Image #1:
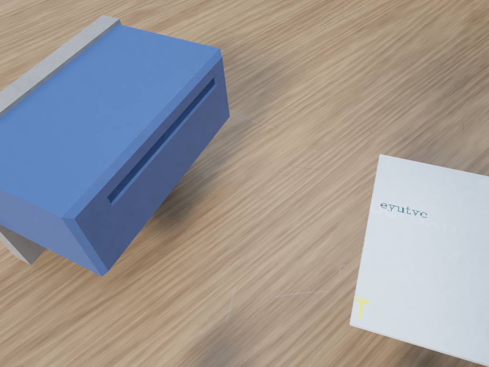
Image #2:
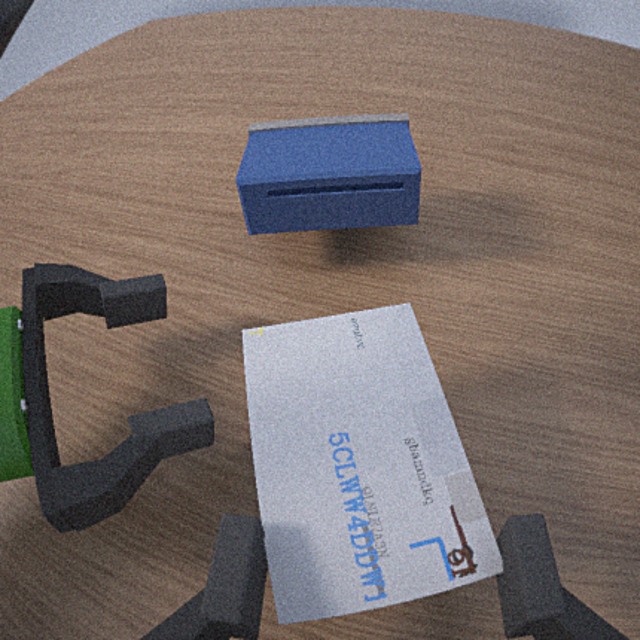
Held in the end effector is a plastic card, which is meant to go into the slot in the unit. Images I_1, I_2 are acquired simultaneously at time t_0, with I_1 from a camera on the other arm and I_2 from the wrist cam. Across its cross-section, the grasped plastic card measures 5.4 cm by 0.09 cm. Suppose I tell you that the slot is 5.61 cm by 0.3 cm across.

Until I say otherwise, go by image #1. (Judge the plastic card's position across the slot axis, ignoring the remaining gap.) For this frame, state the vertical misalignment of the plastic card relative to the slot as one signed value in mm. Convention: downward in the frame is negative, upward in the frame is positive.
-6 mm
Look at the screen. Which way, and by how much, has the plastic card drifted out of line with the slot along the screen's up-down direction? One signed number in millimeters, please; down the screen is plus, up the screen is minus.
+6 mm
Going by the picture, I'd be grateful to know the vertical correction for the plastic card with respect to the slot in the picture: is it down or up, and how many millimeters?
Up, 6 mm
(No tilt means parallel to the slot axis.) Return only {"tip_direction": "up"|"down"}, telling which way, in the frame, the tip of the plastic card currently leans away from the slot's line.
{"tip_direction": "down"}
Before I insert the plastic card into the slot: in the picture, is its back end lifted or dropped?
Lifted
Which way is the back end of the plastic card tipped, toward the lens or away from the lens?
Away from the lens
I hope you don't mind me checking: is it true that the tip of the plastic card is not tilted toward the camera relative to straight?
No
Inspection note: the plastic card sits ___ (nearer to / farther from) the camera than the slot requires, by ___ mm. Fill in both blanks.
Farther from, 2 mm
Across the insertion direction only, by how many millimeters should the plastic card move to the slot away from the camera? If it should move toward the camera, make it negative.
-2 mm
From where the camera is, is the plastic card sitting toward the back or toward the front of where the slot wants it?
back
